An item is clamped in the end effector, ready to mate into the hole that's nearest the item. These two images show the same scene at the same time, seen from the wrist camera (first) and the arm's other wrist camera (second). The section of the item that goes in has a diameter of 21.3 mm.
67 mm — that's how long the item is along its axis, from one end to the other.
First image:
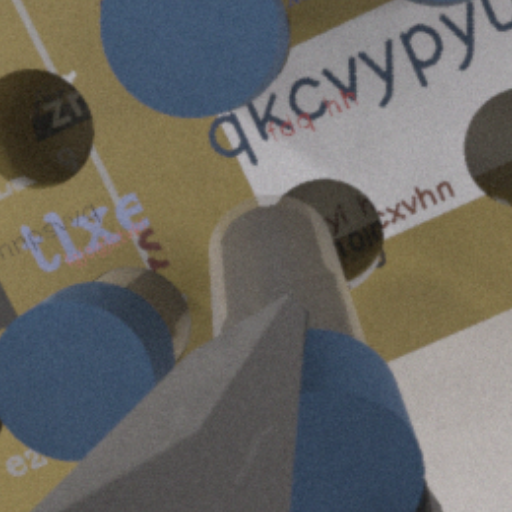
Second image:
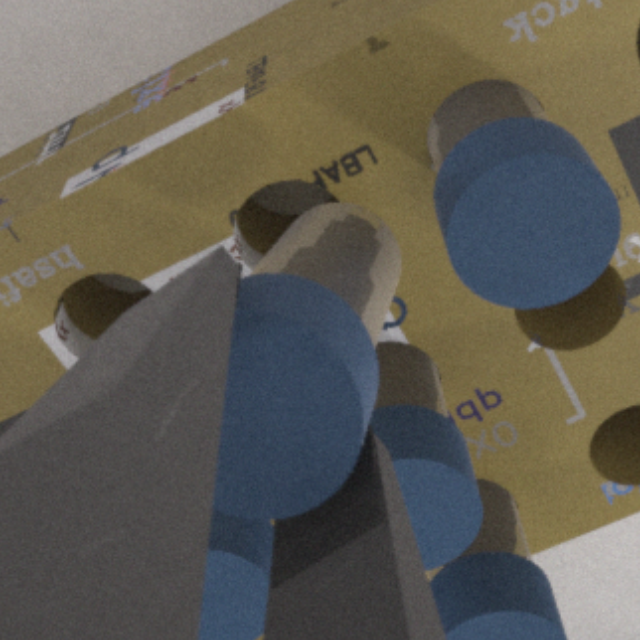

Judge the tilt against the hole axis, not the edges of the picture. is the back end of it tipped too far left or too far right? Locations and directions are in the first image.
right
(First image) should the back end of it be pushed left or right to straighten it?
left
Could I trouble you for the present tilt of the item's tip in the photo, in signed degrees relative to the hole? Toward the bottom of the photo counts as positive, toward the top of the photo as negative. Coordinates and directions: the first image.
-14°
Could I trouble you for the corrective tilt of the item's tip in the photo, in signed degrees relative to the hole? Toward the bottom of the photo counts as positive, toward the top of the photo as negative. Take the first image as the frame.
+14°
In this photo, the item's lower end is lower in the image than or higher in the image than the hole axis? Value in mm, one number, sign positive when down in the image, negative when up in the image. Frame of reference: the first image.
0
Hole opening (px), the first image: (324, 237)
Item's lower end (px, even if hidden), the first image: (270, 249)
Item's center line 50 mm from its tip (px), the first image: (301, 407)
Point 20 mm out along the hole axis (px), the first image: (316, 256)
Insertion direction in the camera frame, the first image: [0.02, -0.18, 0.98]
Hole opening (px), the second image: (292, 233)
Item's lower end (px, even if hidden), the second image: (341, 260)
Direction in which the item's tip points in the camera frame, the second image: [0.18, -0.22, 0.96]
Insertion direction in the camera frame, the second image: [-0.03, -0.44, 0.90]
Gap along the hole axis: 12 mm
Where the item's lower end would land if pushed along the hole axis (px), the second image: (337, 228)
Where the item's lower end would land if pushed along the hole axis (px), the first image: (278, 238)
